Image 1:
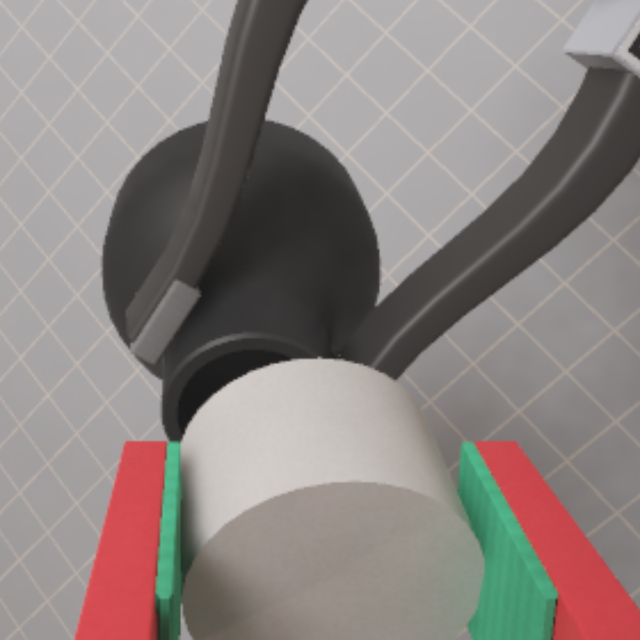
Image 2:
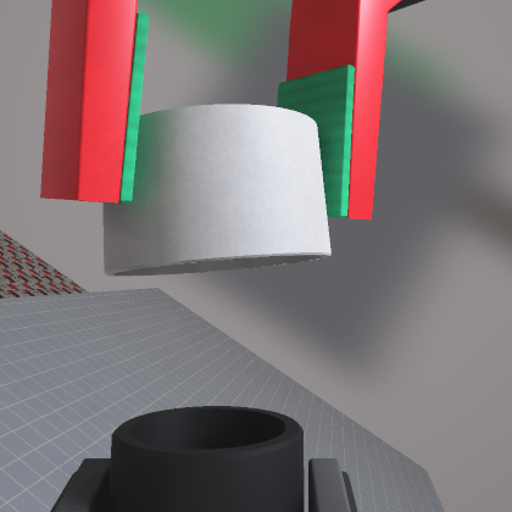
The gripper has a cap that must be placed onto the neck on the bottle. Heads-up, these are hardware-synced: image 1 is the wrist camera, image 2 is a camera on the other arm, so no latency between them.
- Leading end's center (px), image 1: (304,459)
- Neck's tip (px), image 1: (252,414)
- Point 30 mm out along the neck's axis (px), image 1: (263,539)
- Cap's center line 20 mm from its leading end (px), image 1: (330,577)
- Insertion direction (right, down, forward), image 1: [0.00, -0.35, 0.94]
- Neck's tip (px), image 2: (209,426)
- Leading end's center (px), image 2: (220,266)
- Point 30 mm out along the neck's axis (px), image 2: (212,259)
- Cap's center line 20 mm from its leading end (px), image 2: (212,151)
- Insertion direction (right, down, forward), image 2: [0.00, 0.98, -0.21]
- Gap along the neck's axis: 28.6 mm
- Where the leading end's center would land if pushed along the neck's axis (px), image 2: (216,450)
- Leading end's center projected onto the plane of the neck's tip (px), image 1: (286,350)
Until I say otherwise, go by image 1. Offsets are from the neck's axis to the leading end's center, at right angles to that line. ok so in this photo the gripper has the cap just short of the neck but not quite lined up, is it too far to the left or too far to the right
too far to the right
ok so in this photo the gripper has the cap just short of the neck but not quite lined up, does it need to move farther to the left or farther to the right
farther to the left
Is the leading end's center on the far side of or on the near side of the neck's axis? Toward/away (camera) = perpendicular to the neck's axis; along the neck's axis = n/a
Near side
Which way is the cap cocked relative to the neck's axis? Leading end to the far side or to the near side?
Near side
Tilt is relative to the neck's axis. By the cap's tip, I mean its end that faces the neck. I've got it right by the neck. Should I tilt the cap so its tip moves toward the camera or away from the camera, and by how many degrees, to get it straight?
Tip away from the camera, 4.5°
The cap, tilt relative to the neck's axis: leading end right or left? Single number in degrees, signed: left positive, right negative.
2.6
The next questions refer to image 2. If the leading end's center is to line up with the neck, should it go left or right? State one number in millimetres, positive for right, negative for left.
-1.4
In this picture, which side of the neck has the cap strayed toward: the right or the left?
It has strayed toward the right.
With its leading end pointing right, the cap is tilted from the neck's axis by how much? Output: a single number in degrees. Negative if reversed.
4.7
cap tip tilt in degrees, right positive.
4.7
